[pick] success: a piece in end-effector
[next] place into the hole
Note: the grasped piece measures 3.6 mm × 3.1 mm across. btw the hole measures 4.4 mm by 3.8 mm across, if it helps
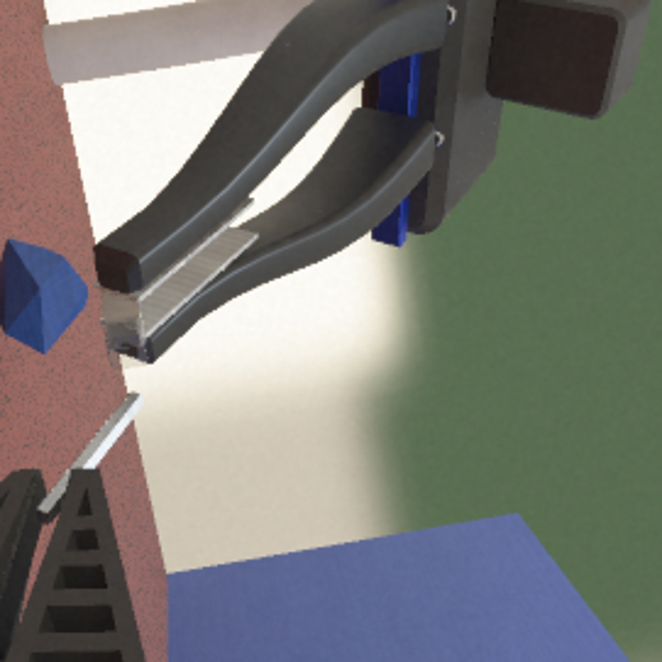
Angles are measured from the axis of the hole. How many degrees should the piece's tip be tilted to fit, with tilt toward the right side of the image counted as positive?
-32.2°

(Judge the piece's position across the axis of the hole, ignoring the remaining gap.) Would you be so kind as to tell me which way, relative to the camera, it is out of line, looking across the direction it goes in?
Away from the camera

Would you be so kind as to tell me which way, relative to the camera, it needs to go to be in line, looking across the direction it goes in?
Toward the camera

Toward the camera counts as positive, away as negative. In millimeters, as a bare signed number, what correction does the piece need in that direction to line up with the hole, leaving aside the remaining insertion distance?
8.2

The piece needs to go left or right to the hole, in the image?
Left
